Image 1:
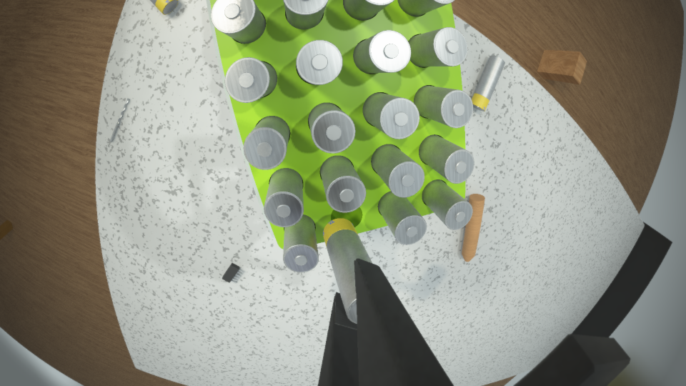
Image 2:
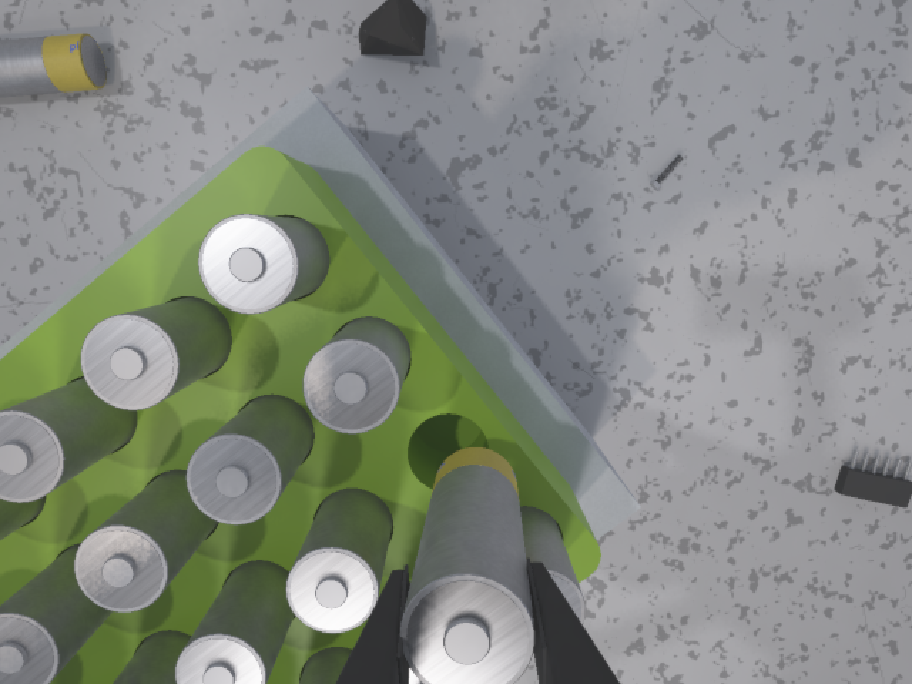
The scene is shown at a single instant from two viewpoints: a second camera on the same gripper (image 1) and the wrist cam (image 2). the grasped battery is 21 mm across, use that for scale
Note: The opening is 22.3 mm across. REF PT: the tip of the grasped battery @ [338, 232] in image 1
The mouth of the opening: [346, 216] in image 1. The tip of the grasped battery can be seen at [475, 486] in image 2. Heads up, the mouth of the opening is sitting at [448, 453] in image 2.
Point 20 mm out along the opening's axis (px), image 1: [352, 232]
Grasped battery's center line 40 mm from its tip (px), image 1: [353, 269]
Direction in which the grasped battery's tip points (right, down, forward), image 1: [-0.23, -0.36, 0.90]
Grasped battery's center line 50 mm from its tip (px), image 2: [470, 578]
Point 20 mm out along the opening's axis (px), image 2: [448, 479]
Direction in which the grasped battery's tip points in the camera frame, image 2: [0.05, -0.13, 0.99]
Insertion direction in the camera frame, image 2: [-0.01, -0.16, 0.99]
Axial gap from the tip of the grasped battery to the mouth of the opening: 12.6 mm
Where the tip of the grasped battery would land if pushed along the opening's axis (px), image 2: [474, 469]
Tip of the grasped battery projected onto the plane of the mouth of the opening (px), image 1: [336, 222]
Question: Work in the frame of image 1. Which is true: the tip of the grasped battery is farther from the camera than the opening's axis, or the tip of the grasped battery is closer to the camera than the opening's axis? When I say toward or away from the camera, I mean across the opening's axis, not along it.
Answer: Farther
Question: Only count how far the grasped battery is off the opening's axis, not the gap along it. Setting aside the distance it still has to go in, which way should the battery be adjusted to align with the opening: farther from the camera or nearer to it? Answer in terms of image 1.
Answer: Nearer
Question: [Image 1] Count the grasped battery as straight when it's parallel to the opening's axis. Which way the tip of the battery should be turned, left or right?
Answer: It should be turned to the right.
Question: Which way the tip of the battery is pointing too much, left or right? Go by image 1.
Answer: It points too much to the left.
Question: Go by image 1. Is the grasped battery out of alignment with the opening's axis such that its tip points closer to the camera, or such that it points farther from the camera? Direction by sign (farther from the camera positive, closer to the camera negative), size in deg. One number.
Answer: +1
